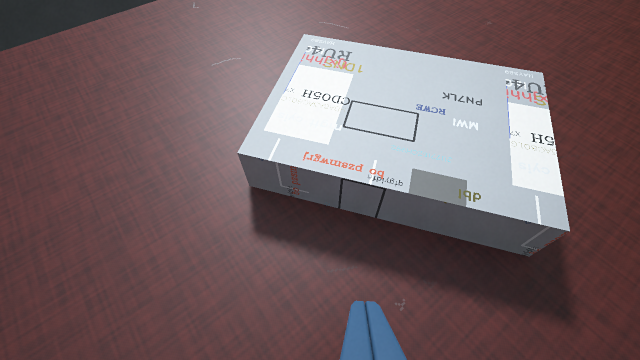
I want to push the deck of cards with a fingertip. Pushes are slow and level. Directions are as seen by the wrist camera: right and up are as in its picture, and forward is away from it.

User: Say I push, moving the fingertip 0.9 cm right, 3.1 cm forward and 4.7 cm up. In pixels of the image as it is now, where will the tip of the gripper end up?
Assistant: (377, 136)

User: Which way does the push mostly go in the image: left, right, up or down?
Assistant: up

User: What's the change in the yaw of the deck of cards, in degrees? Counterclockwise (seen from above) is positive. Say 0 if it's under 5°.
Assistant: -8
